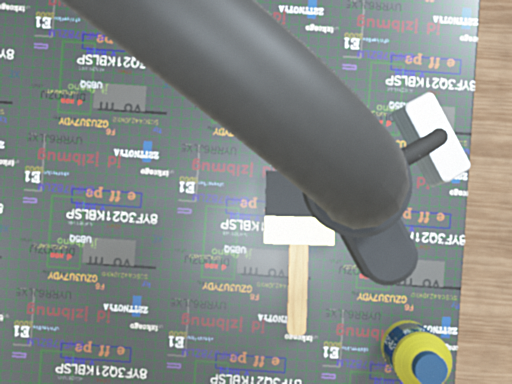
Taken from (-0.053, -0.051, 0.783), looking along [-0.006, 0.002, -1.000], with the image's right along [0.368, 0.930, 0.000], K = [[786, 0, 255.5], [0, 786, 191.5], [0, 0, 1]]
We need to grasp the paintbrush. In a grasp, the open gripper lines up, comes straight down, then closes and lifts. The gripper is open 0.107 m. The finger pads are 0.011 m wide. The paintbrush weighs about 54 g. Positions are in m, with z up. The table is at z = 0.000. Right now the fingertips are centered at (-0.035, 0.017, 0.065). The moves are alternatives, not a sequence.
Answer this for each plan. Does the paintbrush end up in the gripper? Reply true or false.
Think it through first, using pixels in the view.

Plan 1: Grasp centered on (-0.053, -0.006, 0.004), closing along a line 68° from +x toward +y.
Open fingertips: (244, 180) and (352, 180)
Their height above the table: 0.004 m
Way in: clear.
The fingers overlap it by 0.008 m from their tips.
Width at the pads: 0.067 m
Once gripped, the pads press on it head-on.
Weight: about 54 g
Center of mass: (299, 233), 0.052 m horizontally from the middle of where it's gripped
The pads can hold that.
Answer: true

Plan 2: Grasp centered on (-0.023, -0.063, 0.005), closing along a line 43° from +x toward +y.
Open fingertips: (206, 206) and (304, 253)
Their height above the table: 0.005 m
Way in: a finger hits the paintbrush at (304, 258).
Answer: false

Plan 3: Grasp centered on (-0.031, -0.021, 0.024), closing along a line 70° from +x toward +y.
Open fingertips: (237, 208) and (348, 205)
Their height above the table: 0.024 m
Way in: clear.
Between the pads: nothing. They close 0.012 m short of it.
Answer: false

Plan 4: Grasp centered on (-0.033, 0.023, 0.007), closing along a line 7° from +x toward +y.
Open fingertips: (307, 140) and (358, 236)
Their height above the table: 0.007 m
Way in: clear.
The fingers overlap it by 0.005 m from their tips.
They meet a corner or a slope.
That's too steep for friction to hold.
Answer: false

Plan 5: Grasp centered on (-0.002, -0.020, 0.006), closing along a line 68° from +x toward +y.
Open fingertips: (249, 233) and (357, 233)
Their height above the table: 0.006 m
Way in: clear.
The fingers overlap it by 0.007 m from their tips.
Width at the pads: 0.067 m
Once gripped, the pads press on it head-on.
Weight: about 54 g
Center of mass: (299, 233), 0.001 m horizontally from the middle of where it's gripped
The pads can hold that.
Answer: true

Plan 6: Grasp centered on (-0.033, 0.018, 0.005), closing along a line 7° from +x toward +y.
Open fingertips: (301, 142) and (353, 237)
Their height above the table: 0.005 m
Way in: clear.
The fingers overlap it by 0.007 m from their tips.
They meet a corner or a slope.
That's too steep for friction to hold.
Answer: false
